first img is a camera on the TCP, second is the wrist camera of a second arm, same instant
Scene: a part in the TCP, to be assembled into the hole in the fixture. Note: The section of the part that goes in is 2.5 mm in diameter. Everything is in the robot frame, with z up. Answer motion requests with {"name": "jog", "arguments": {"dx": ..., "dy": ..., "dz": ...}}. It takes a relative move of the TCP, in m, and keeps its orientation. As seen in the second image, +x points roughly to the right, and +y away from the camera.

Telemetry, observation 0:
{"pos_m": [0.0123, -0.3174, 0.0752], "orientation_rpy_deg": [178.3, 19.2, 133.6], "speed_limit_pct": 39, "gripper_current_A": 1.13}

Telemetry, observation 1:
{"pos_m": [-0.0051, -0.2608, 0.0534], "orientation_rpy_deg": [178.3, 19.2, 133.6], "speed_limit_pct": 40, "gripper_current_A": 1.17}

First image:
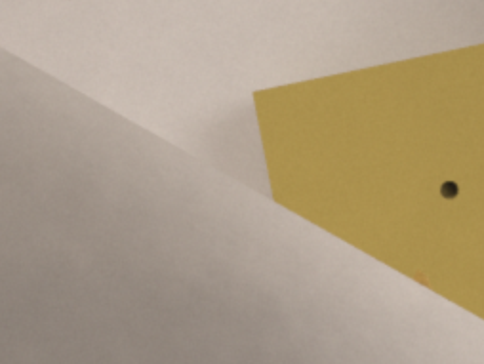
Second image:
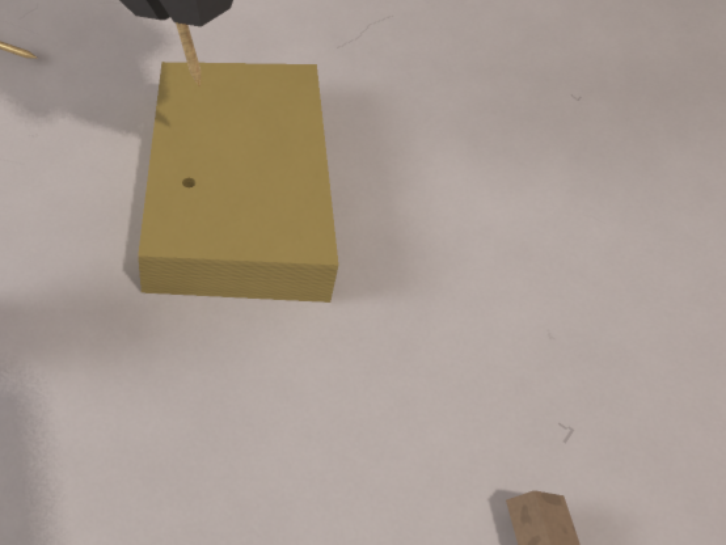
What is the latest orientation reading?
[178.3, 19.2, 133.6]

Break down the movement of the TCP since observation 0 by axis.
[-0.0174, 0.0566, -0.0218]

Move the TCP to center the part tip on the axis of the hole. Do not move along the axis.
{"name": "jog", "arguments": {"dx": -0.0027, "dy": -0.0085, "dz": 0.0000}}

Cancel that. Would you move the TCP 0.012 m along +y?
{"name": "jog", "arguments": {"dx": 0.0000, "dy": 0.0120, "dz": 0.0000}}
